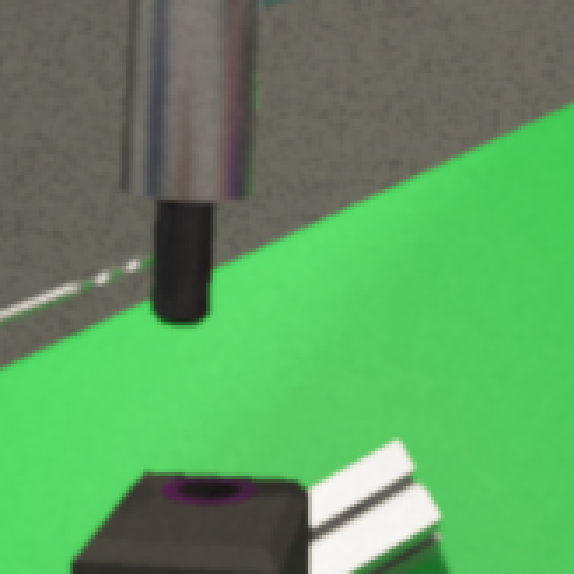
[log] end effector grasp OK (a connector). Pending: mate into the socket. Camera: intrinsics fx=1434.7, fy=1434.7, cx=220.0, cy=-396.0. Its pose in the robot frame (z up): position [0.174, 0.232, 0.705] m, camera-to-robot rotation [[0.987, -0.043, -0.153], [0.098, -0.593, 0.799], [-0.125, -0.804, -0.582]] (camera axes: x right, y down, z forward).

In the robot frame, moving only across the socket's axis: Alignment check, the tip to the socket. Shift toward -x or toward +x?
+x
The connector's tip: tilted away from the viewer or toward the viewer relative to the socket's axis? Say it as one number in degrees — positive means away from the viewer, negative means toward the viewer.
3
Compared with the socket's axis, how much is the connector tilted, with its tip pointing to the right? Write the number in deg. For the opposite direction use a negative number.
-2
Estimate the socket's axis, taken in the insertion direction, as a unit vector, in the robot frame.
[0.00, -0.81, -0.59]
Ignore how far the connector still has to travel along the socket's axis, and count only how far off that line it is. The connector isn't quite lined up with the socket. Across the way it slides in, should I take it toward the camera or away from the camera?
away
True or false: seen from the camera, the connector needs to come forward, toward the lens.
False
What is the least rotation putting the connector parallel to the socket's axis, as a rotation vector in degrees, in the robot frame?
[-3, -2, 2]
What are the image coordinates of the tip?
(180, 322)
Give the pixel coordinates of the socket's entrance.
(209, 491)
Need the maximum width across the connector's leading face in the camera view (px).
43
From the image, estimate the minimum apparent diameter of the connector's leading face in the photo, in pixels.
10
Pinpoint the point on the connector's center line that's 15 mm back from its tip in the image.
(188, 144)
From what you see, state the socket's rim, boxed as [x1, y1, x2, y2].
[177, 482, 241, 500]
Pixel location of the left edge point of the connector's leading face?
(158, 321)
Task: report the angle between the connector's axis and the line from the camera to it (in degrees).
78
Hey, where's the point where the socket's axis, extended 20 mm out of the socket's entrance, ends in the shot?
(210, 247)
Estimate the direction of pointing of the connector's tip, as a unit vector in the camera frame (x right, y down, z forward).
[-0.04, 0.97, -0.25]
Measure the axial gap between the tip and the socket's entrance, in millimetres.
14.3
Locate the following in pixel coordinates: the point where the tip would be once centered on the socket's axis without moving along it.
(210, 314)
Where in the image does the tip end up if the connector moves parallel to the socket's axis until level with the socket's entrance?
(178, 504)
